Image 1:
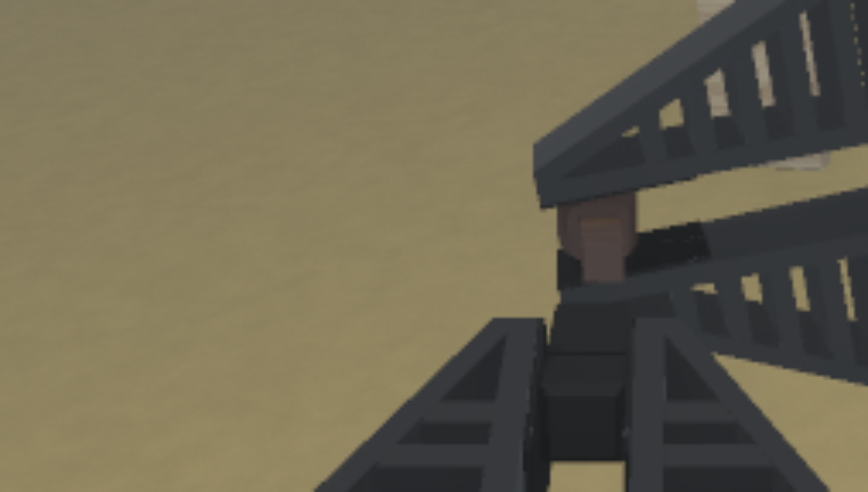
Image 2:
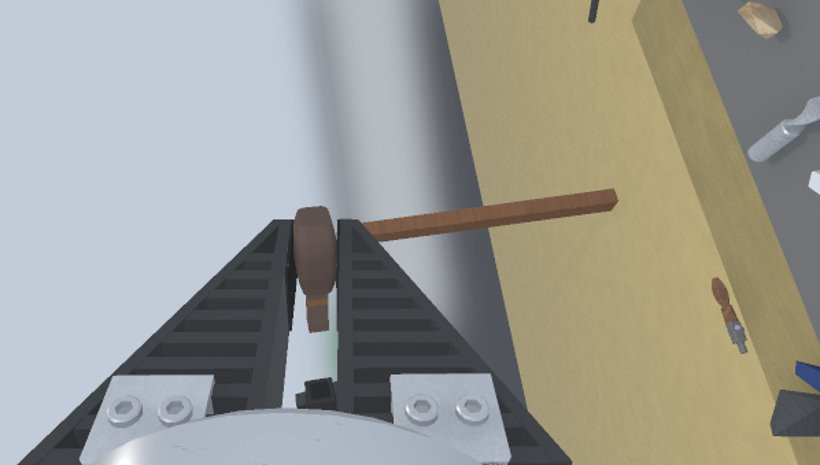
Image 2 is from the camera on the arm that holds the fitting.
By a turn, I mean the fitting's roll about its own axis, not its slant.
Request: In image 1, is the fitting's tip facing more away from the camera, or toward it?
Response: toward
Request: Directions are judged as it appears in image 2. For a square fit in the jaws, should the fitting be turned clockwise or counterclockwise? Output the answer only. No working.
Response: clockwise
